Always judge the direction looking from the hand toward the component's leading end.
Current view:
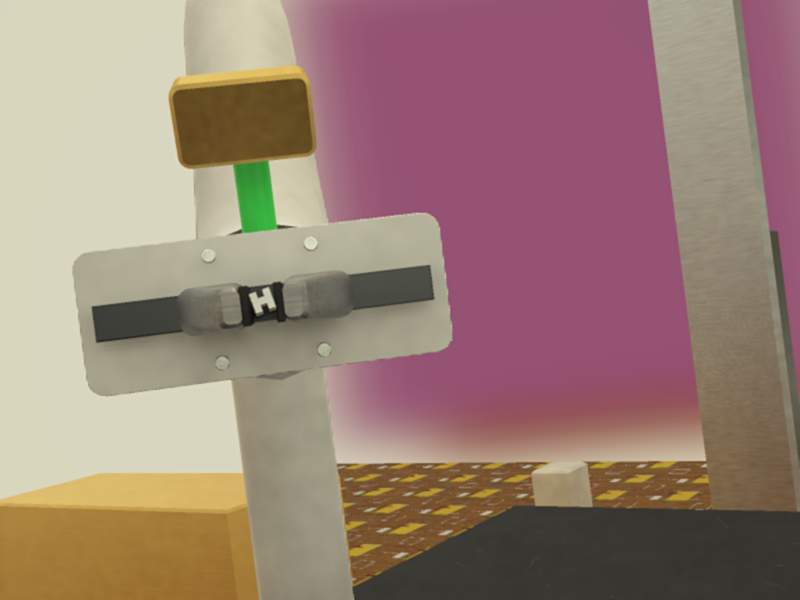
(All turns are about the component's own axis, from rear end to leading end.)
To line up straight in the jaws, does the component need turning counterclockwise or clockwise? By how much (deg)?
Counterclockwise, 13.2°
